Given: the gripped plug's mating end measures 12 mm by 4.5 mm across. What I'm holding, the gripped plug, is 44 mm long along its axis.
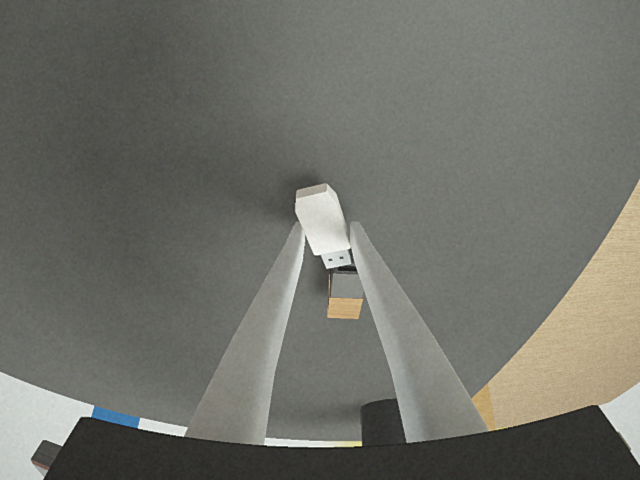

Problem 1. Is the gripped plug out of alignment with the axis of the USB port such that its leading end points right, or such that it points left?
Right
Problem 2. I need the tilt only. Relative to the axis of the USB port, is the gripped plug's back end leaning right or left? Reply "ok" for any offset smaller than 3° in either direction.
Left
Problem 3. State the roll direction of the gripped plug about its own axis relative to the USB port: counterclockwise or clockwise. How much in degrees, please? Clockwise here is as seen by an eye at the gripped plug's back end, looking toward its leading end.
2° counterclockwise
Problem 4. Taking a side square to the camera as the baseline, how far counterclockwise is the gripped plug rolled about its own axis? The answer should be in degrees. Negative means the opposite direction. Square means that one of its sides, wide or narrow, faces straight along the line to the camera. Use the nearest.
-13
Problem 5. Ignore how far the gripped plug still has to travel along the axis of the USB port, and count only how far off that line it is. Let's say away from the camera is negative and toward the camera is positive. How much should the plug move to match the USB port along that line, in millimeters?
-3.2 mm
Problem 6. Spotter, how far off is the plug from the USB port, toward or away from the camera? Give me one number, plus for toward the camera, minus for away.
+3.2 mm
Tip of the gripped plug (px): [338, 263]
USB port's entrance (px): [349, 267]
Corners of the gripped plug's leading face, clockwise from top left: [326, 261], [350, 257], [351, 264], [326, 268]
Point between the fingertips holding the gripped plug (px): [327, 231]
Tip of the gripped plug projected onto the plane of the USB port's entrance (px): [337, 270]
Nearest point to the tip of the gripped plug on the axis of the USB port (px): [351, 259]
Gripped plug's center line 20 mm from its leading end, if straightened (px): [342, 233]
